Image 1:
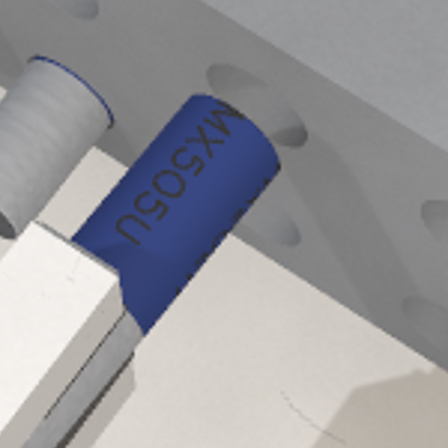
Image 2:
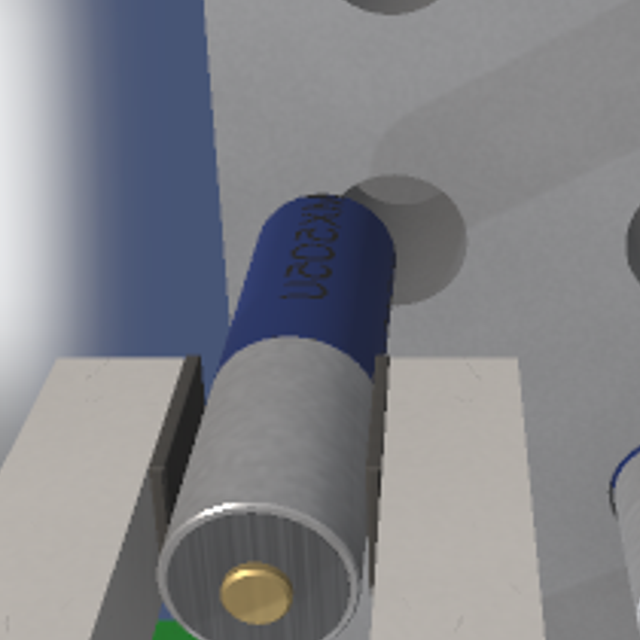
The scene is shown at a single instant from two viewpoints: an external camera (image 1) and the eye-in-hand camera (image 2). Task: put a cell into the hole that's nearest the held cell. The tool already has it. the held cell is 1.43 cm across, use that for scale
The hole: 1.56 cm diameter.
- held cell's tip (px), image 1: [235, 133]
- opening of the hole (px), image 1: [256, 106]
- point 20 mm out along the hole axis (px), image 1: [165, 226]
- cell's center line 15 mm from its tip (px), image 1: [161, 223]
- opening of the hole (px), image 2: [395, 241]
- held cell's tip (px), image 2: [326, 255]
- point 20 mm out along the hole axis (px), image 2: [388, 331]
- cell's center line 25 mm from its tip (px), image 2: [298, 390]
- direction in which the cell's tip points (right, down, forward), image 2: [0.02, -0.49, 0.87]
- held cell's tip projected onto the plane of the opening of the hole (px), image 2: [331, 226]
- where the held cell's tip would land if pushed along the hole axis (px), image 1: [269, 88]
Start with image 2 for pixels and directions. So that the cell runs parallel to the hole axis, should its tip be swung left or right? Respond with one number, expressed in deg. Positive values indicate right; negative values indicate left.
-1
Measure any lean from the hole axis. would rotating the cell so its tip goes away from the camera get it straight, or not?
yes
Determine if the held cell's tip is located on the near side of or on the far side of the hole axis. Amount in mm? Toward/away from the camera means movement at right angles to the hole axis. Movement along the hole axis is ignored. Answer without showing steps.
0.9 mm to the near side
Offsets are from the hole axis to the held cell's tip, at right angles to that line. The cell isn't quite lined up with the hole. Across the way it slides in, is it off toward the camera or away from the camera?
toward
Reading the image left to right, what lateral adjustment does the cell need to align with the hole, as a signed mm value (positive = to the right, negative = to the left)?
+7.0 mm
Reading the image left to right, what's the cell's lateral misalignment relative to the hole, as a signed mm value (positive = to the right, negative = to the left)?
-7.0 mm
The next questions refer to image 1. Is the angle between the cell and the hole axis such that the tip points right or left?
right
